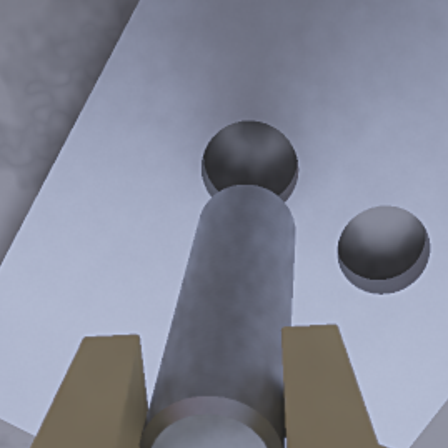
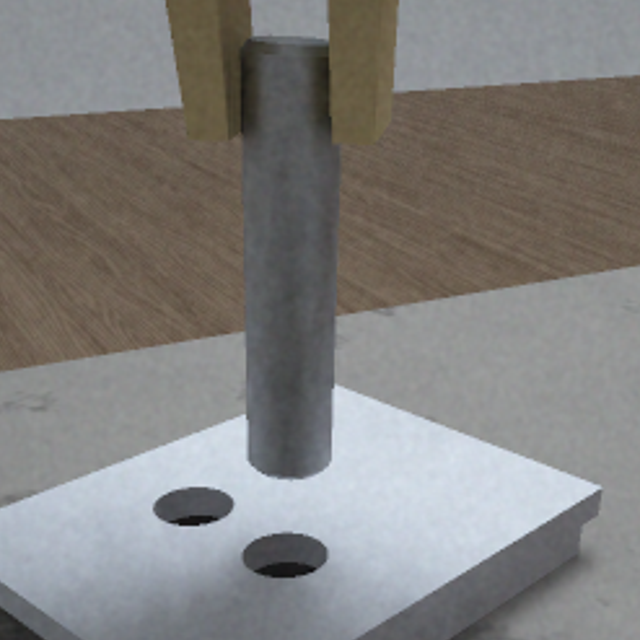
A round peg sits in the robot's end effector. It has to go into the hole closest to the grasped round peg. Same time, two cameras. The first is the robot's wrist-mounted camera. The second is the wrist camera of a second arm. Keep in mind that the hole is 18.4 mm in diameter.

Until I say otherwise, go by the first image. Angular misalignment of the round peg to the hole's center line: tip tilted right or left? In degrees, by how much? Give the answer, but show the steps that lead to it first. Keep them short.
Tip at (247, 229)
50 mm back along its center line: (226, 360)
If it were straight, that would be at (239, 352)
The difference has a component of 12.4 px left
At about 7.36 px/mm, that's 12.4 / 7.36 = 1.7 mm
Its tail end leans asin(1.7 / 50) = 2° that way, so its tip points right
Final answer: Right, 2°
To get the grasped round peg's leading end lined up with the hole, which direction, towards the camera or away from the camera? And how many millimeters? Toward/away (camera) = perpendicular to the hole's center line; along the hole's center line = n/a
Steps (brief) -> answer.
The first image: tip at (247, 229), hole at (250, 169)
The second image: tip at (289, 464), hole at (285, 554)
Let g be the gap along the axis, d the offset away from the first image's camera, and s the offset to the right in the first image
s ≈ 0.1 mm
In the first image it looks 10.2 mm out along the axis: 0.28 g + 0.96 d = 10.2
In the second image it looks 18.5 mm out along the axis: 0.85 g + 0.49 d + 0.18 s = 18.5
Solving: g = 18.8 mm, d = 5.1 mm
Final answer: Towards, 5.1 mm
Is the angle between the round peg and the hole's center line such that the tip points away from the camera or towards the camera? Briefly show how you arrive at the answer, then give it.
Tip at (247, 229)
50 mm back along its center line: (226, 360)
If it were straight, that would be at (239, 352)
The difference has a component of 8.8 px away from the camera
At about 6.61 px/mm, that's 8.8 / 6.61 = 1.3 mm
Its tail end leans asin(1.3 / 50) = 1° that way, so its tip points towards the camera
Final answer: Towards
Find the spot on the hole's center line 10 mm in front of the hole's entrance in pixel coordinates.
(249, 185)
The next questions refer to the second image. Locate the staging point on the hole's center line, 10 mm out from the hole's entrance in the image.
(283, 513)
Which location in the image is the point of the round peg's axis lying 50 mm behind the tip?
(291, 209)
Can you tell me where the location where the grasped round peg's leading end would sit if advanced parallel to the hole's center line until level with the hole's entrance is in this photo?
(292, 542)
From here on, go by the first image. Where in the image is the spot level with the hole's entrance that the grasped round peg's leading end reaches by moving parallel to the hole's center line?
(249, 196)
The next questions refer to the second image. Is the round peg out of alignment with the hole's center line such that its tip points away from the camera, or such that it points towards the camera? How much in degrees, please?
Towards, 1°
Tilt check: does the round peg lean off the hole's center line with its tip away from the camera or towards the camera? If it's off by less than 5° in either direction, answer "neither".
neither
